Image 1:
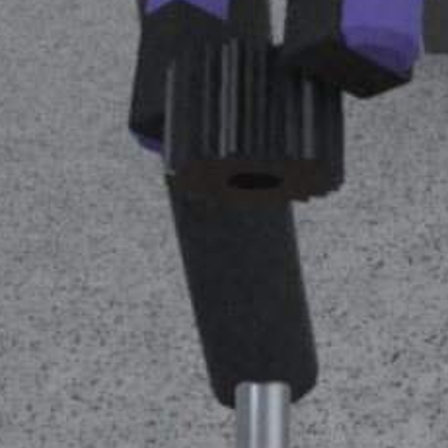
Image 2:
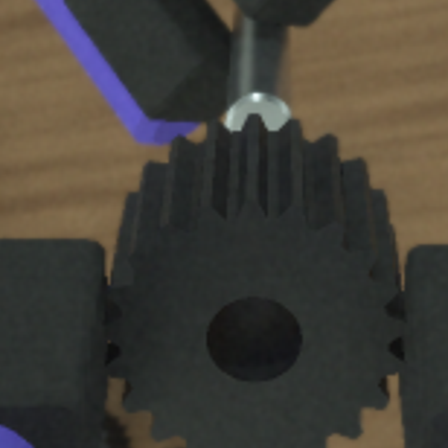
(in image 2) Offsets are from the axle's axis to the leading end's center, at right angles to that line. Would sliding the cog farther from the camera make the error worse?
No
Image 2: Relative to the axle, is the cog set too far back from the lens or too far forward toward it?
Too far forward toward the lens, 2.1 mm.
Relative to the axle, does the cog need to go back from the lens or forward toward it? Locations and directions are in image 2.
Back from the lens, 2.1 mm.
